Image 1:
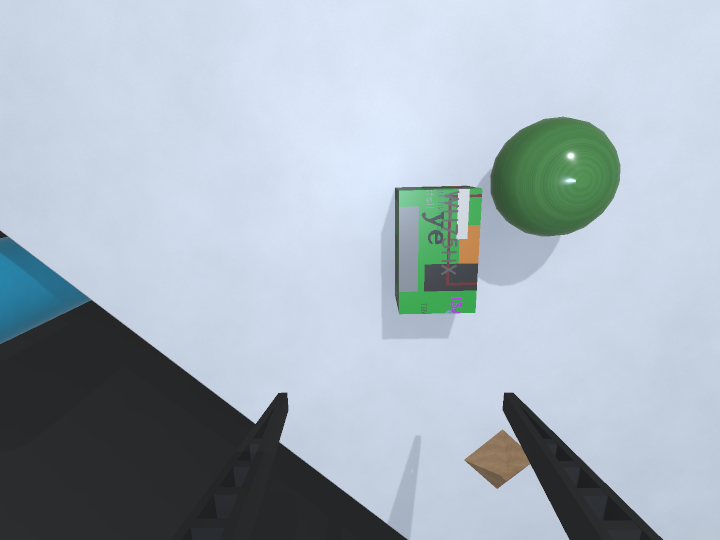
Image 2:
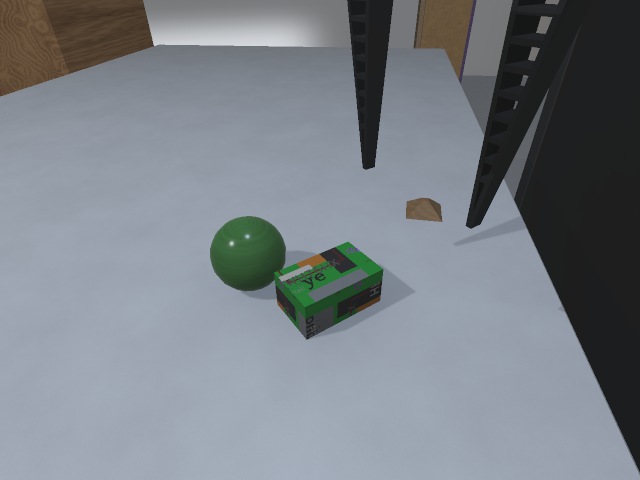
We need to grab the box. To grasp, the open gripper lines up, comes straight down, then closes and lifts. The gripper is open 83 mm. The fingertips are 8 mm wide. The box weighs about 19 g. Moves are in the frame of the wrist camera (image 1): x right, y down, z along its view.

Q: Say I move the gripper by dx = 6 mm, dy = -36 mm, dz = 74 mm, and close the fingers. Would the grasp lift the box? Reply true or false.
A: false

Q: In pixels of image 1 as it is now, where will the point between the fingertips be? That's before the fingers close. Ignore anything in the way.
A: [394, 296]
